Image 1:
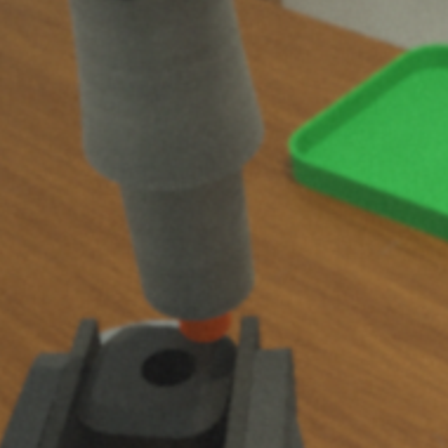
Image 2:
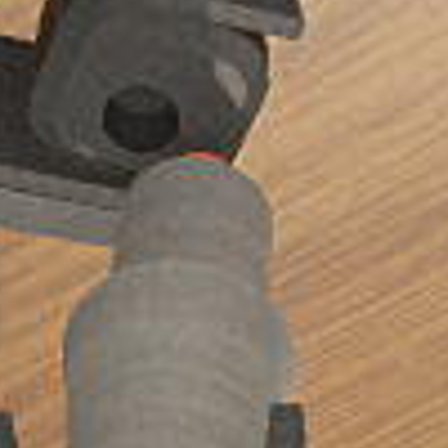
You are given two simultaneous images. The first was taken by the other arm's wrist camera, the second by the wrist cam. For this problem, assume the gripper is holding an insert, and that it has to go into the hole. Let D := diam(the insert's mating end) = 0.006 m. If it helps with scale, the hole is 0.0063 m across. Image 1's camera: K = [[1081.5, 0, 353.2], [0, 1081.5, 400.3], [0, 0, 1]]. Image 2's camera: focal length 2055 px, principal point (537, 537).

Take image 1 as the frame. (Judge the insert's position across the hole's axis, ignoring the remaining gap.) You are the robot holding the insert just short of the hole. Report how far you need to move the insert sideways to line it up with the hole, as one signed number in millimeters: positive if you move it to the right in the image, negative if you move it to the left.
-4.9 mm
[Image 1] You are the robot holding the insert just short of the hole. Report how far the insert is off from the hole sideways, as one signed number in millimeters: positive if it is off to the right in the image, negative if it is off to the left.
+4.9 mm
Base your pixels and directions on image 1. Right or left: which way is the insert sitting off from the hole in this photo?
right
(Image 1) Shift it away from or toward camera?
Toward
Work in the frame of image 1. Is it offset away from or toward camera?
Away
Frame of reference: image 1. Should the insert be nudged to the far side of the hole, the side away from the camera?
No
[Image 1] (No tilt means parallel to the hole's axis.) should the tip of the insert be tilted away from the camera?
no
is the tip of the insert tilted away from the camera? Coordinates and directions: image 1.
yes
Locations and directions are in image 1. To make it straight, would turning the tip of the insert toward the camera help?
Yes
